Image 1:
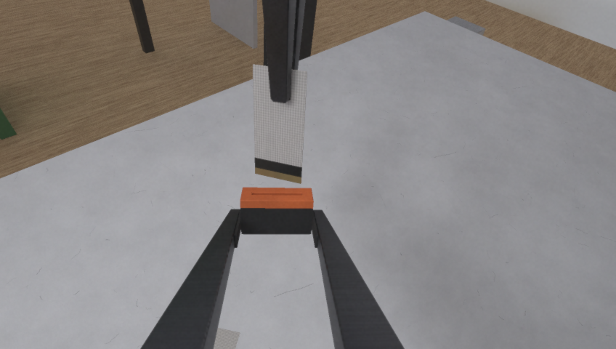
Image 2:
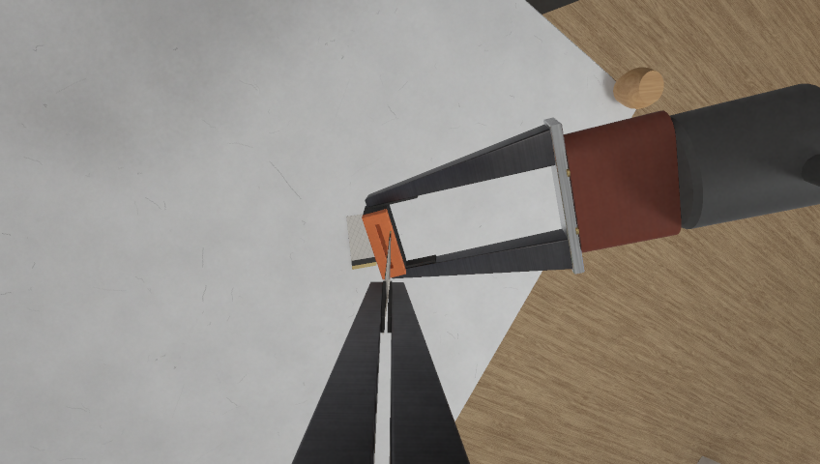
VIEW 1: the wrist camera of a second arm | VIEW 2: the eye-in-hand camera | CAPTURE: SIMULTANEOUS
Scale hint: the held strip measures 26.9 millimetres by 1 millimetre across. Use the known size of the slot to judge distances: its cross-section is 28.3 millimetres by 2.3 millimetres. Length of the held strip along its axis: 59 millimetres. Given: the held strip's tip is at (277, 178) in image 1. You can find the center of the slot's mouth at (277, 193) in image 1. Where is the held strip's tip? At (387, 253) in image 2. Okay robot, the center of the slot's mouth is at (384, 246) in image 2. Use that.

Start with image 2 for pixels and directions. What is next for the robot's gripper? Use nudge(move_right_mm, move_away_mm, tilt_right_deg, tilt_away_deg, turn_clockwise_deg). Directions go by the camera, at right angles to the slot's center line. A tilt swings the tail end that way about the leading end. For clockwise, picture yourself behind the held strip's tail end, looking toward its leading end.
nudge(-2.5, 1.2, -2, 1, -22)
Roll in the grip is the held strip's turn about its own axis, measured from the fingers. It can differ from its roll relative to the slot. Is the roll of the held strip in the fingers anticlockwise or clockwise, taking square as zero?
Clockwise
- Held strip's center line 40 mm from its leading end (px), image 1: (278, 107)
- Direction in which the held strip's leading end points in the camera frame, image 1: [-0.06, 0.87, 0.49]
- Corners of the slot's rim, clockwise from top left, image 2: (375, 225), (379, 224), (393, 267), (389, 268)
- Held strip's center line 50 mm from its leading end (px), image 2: (386, 298)
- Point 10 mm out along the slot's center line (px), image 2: (383, 253)
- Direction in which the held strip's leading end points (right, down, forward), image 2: [-0.03, -0.35, 0.94]
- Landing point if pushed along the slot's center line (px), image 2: (388, 245)
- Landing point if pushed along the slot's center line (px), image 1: (277, 196)
